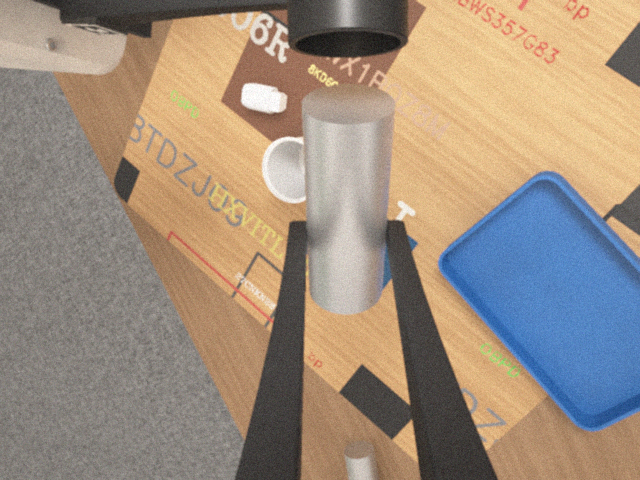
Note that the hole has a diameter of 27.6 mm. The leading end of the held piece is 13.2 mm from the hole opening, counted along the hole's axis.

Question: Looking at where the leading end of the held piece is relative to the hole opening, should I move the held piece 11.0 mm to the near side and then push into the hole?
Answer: Not yet. Swing the held piece's back end 33 degrees to the near side, pivoting on its tip. Then make that move, and guide it straight in.
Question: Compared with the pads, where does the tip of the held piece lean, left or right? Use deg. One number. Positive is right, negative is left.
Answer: -1
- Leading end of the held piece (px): [348, 102]
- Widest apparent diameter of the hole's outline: 106 px
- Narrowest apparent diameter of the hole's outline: 26 px
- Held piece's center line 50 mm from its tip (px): [346, 241]
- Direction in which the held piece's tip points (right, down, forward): [-0.02, -0.78, -0.62]
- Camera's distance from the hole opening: 15.4 cm
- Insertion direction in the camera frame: [-0.01, -0.99, -0.10]
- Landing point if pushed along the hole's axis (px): [348, 54]
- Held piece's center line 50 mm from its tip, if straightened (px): [349, 278]
